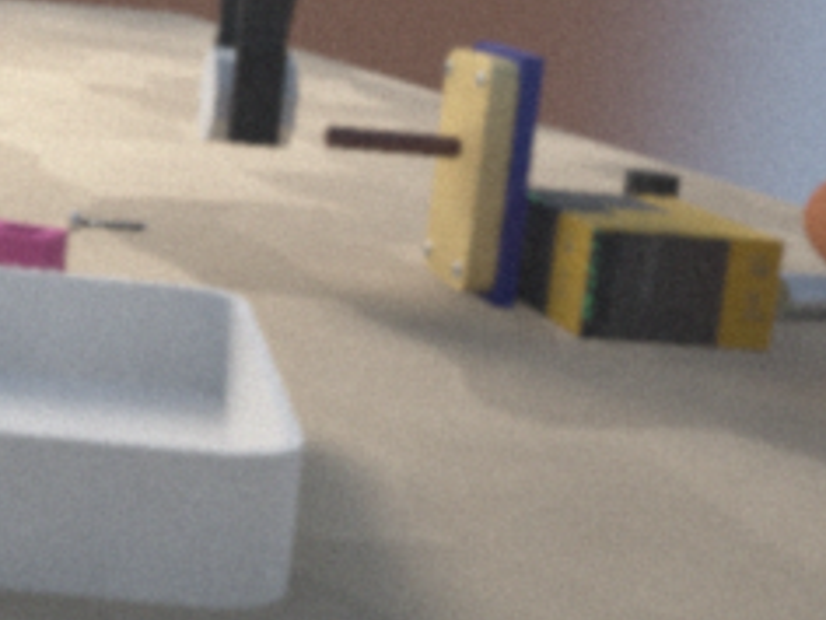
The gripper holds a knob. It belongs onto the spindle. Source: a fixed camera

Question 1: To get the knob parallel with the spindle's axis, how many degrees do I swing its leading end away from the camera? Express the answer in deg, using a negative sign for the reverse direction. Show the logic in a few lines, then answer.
If it were straight, the knob would be seen about 78° from end-on
It's seen about 78° from end-on
Its rear end leans 78 - 78 = 0°
=> 0

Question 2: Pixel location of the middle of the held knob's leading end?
(289, 102)

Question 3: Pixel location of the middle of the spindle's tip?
(325, 136)

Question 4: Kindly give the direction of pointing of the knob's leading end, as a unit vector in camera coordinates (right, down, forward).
[0.99, 0.08, 0.11]

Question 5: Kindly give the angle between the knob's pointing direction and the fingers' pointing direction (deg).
90

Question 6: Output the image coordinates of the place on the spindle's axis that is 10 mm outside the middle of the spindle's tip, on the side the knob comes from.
(289, 133)

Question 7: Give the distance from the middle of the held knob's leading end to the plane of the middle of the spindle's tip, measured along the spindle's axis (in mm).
11.2

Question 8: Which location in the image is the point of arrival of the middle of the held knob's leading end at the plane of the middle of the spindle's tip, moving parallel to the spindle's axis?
(330, 106)

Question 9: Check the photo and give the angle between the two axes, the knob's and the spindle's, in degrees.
0
